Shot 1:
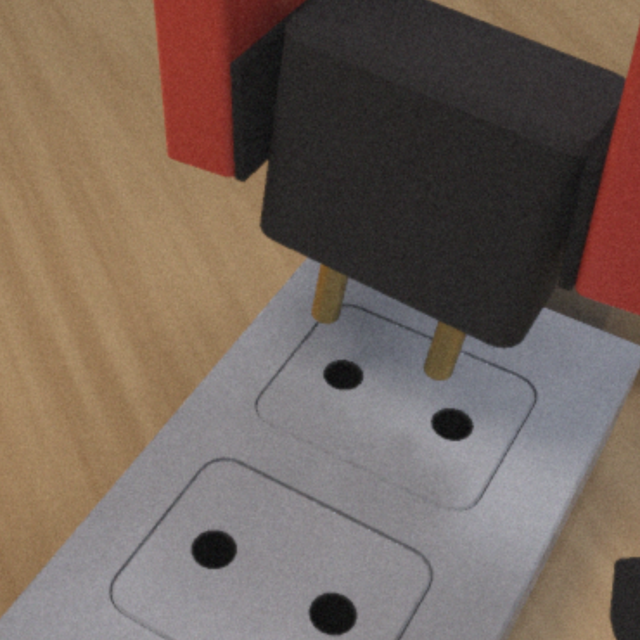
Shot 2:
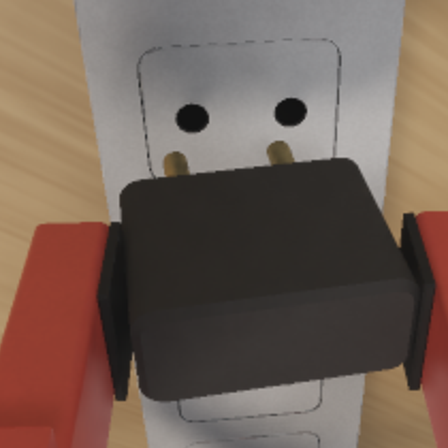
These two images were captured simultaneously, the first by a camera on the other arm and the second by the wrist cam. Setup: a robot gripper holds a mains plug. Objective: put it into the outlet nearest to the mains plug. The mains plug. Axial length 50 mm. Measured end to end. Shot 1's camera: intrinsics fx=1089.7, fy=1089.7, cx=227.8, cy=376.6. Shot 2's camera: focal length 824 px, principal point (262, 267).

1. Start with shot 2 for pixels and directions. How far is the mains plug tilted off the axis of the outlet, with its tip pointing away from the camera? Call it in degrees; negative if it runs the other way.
1
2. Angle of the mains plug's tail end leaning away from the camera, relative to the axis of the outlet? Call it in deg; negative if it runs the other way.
-1
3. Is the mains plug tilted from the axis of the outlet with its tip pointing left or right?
left
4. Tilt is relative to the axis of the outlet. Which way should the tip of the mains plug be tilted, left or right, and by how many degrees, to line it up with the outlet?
Right, 4 degrees
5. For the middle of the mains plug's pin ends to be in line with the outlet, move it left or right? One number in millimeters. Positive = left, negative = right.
-3.9
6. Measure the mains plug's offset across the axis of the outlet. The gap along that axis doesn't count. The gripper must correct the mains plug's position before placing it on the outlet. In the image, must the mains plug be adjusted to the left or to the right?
To the right
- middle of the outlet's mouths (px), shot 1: (396, 399)
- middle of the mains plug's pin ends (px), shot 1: (380, 343)
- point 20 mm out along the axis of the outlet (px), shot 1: (413, 309)
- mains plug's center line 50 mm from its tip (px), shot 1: (460, 53)
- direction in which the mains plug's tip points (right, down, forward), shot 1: [-0.08, 0.64, 0.76]
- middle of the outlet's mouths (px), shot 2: (241, 115)
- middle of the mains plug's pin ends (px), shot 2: (226, 154)
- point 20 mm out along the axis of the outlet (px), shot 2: (251, 174)
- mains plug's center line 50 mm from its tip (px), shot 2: (279, 346)
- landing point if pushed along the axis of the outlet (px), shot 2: (222, 121)
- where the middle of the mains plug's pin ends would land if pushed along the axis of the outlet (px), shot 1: (372, 393)
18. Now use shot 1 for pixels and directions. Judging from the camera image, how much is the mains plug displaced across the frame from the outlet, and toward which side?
3.9 mm toward the left
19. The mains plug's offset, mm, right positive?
-3.9 mm
